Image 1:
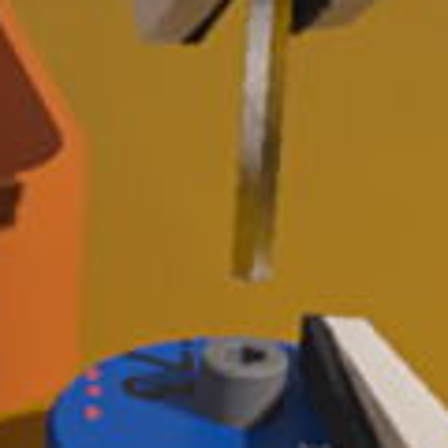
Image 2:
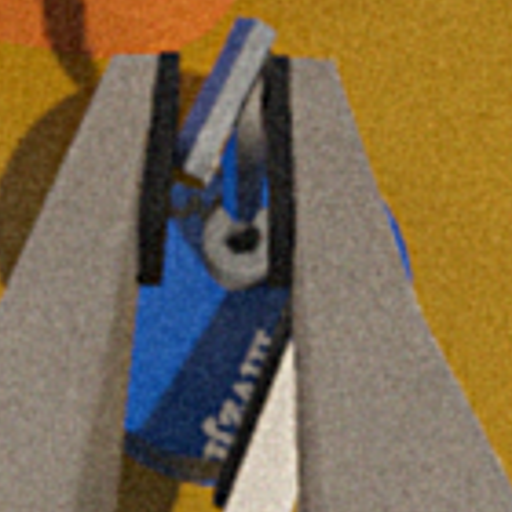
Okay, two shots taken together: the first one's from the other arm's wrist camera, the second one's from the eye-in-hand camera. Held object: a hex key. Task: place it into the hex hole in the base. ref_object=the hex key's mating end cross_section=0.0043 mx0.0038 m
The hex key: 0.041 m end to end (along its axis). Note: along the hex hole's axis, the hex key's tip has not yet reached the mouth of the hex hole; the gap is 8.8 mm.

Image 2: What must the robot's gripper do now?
It's lined up and straight, so guide it straight in.

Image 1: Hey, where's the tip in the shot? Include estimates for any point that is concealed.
(250, 273)

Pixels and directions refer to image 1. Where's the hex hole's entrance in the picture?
(243, 353)

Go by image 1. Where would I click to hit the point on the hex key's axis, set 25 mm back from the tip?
(268, 25)

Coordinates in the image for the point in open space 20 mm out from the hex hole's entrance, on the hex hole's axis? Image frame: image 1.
(258, 165)

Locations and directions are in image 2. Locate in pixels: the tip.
(243, 207)

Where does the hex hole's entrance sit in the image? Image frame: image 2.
(241, 235)

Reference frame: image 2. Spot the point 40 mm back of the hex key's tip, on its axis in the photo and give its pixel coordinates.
(247, 44)

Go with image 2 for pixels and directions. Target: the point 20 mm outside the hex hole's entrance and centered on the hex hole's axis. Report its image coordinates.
(244, 167)

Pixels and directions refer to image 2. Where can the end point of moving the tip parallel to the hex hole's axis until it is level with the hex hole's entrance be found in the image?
(241, 236)

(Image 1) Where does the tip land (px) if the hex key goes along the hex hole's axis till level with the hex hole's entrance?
(244, 353)
